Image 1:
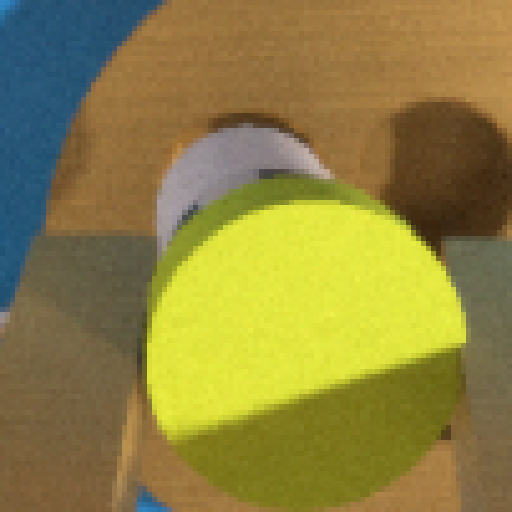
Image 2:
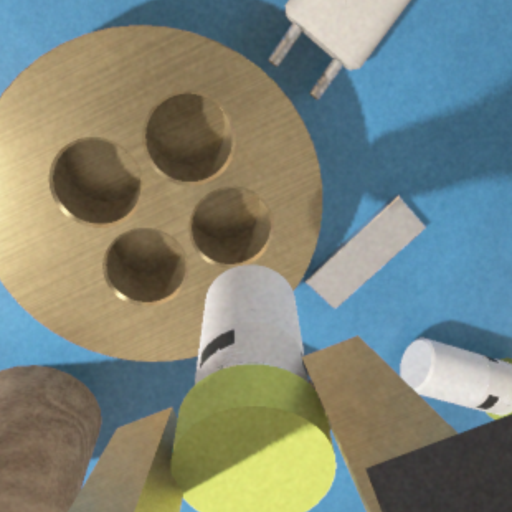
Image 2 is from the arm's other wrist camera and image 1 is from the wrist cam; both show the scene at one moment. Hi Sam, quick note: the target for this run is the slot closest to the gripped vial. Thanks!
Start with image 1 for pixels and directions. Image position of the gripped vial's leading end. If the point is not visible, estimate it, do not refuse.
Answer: (246, 216)

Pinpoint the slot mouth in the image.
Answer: (245, 194)

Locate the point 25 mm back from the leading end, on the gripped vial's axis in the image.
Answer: (266, 261)

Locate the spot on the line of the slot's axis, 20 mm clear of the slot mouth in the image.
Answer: (240, 218)

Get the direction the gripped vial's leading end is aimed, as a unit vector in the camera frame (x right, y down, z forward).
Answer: [-0.16, -0.27, 0.95]

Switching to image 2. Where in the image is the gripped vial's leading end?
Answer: (250, 303)

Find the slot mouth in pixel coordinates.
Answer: (231, 228)

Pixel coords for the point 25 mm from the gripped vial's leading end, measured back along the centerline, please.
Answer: (251, 353)

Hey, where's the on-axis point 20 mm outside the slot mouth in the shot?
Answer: (238, 249)

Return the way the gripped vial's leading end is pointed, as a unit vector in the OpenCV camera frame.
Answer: [0.00, -0.48, 0.88]

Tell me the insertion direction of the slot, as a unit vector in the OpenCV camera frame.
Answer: [-0.14, -0.44, 0.89]

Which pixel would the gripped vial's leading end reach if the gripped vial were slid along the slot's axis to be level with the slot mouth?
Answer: (232, 245)

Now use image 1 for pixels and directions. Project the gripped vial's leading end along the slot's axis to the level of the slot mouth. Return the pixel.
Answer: (258, 160)

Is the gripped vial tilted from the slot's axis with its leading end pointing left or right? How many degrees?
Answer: 8 deg left

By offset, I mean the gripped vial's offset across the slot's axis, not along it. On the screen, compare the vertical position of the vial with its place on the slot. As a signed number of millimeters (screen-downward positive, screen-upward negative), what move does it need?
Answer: +6 mm

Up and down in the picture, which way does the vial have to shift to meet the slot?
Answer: Down

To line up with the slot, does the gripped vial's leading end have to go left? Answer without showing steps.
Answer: Yes

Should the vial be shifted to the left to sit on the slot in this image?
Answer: Yes

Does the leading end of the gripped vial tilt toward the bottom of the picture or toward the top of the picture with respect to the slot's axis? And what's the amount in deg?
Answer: 1 deg up
